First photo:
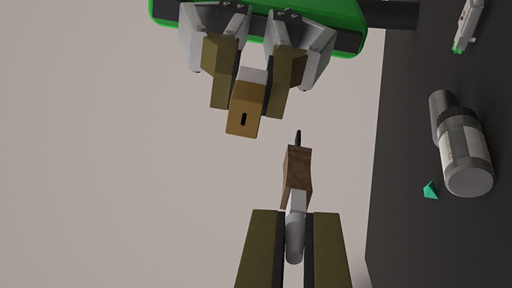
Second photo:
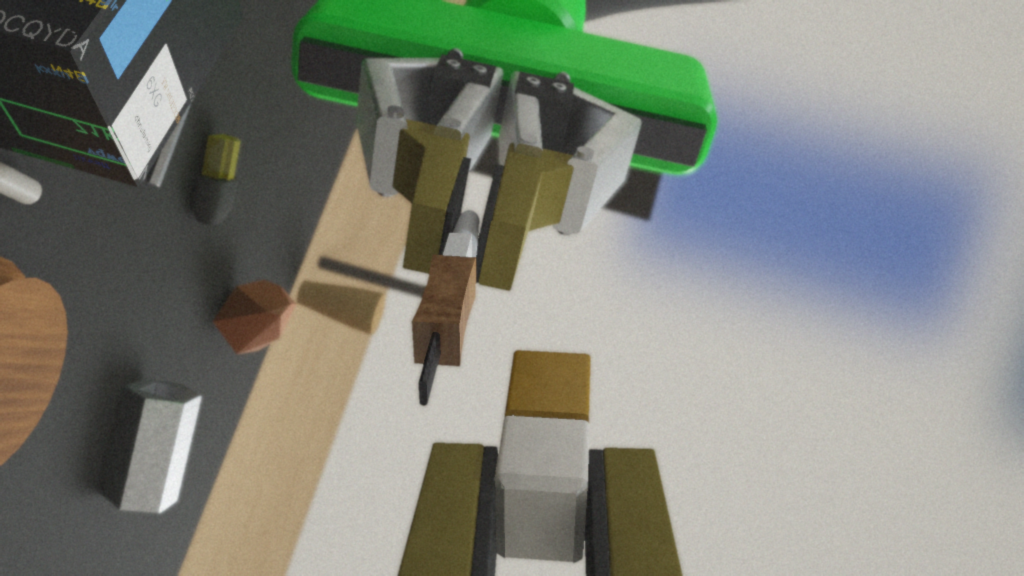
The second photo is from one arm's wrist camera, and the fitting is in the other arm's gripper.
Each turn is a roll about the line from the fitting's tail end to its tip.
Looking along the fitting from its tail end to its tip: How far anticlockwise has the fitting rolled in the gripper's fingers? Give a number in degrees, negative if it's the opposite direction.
-10
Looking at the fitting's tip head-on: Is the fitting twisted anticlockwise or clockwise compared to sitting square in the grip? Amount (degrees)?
10 deg anticlockwise
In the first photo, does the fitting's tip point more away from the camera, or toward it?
Away
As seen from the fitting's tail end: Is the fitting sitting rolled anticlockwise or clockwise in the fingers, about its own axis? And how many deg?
10 deg clockwise
